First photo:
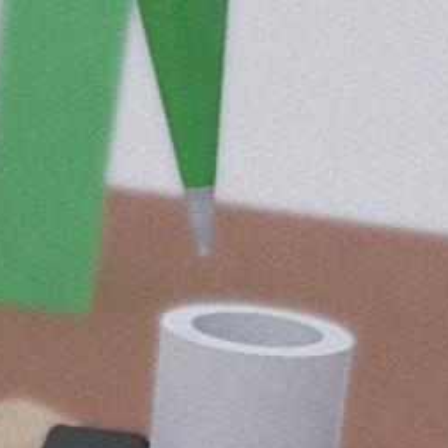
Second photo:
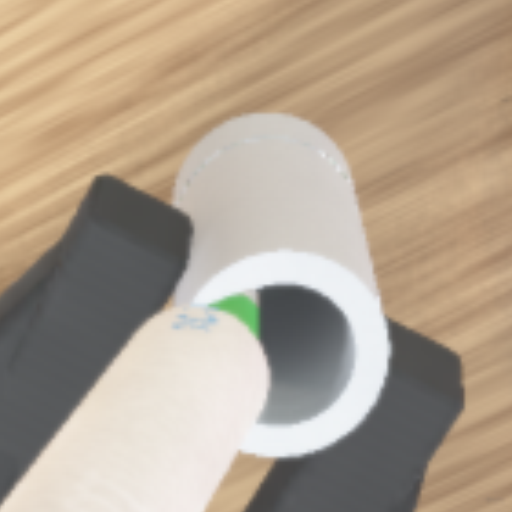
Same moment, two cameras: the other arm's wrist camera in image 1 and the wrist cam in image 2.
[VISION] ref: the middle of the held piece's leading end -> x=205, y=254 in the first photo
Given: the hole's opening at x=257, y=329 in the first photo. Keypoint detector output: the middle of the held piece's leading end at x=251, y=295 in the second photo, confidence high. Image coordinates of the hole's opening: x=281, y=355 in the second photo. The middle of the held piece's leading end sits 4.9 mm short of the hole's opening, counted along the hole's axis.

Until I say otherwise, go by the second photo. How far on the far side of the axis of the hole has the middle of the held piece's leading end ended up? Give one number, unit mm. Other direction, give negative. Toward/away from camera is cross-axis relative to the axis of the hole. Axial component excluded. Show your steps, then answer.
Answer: The second photo: leading end at x=251, y=295, hole at x=281, y=355
The first photo: leading end at x=205, y=254, hole at x=257, y=329
Let g be the gap along the axis, d the offset away from the second photo's camera, and s the offset to the right in the second photo
s ≈ -1.7 mm
In the second photo it looks -4.7 mm out along the axis: 0.29 g + 0.96 d + 0.01 s = -4.7
In the first photo it looks 5.7 mm out along the axis: 0.97 g - 0.2 d + 0.14 s = 5.7
Solving: g = 4.8 mm, d = -6.3 mm
Final answer: -6.3

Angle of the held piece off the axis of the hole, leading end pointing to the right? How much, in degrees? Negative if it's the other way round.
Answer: 10

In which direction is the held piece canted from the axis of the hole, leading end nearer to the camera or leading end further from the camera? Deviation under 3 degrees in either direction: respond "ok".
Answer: further

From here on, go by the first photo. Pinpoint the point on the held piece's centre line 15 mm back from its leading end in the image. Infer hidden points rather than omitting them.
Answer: x=189, y=72

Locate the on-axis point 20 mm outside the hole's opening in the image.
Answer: x=285, y=81

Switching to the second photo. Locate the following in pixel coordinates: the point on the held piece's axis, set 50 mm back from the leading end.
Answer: x=117, y=492

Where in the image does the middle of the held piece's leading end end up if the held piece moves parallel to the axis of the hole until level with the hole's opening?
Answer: x=249, y=277

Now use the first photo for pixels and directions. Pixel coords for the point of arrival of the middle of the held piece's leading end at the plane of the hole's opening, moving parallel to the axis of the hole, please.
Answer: x=199, y=310

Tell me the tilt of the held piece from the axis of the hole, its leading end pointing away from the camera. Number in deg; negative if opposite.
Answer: 3

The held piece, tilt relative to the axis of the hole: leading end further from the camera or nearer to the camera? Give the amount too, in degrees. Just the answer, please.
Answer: further, 3 degrees
